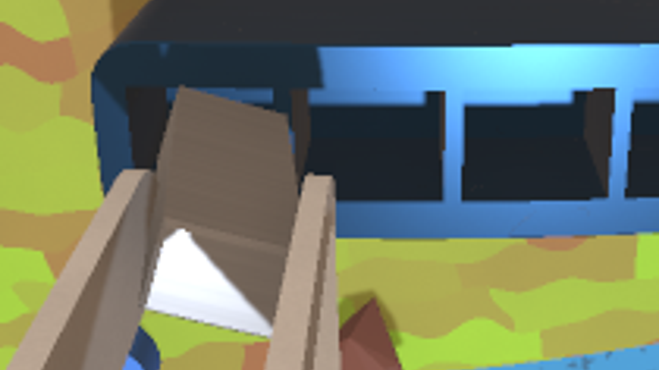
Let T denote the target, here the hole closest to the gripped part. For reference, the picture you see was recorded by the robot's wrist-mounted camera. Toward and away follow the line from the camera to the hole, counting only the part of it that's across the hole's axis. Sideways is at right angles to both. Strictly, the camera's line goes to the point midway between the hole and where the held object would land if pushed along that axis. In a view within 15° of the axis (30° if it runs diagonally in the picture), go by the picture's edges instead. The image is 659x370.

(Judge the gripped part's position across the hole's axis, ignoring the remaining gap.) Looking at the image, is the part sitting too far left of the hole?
No
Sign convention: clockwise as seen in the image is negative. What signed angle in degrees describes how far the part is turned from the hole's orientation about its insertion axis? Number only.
-19
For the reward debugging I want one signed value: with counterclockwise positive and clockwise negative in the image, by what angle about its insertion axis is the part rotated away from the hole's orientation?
-19°
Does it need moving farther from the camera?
Yes.
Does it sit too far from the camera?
No.
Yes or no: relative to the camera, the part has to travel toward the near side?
No
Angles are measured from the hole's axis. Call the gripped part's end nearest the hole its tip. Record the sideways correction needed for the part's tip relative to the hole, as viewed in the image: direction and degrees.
Right, 9°
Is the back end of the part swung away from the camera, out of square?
No
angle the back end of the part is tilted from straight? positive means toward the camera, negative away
+5°
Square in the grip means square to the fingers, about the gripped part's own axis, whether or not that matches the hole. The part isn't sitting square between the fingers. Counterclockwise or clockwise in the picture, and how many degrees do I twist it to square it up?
Counterclockwise, 19°
